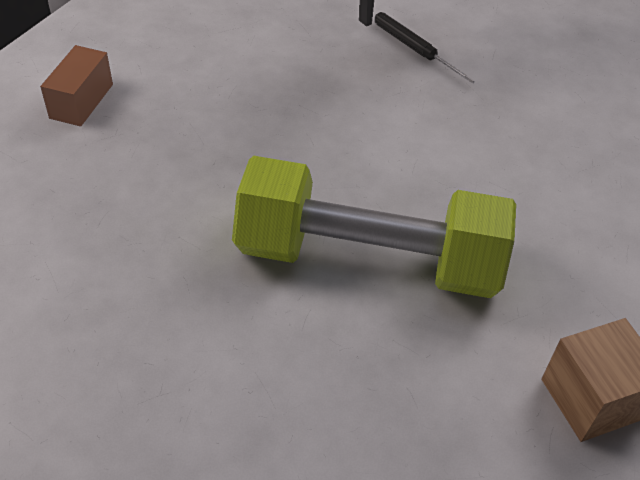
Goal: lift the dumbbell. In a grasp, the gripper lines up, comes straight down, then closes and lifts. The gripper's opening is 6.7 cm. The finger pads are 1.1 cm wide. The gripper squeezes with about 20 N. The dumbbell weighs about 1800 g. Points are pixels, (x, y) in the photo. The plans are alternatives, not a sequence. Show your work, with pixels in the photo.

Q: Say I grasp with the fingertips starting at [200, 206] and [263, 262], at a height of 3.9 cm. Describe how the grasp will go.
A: Way in: clear.
The fingers overlap it by 0.6 cm from their tips.
They meet a corner or a slope.
That's too steep for friction to hold.
Answer: It slips out of the fingers as they lift.

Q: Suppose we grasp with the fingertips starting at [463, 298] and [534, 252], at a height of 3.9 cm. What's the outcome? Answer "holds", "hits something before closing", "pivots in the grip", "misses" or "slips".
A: Way in: clear.
The fingers overlap it by 2.4 cm from their tips.
They meet a corner or a slope.
That's too steep for friction to hold.
Answer: slips
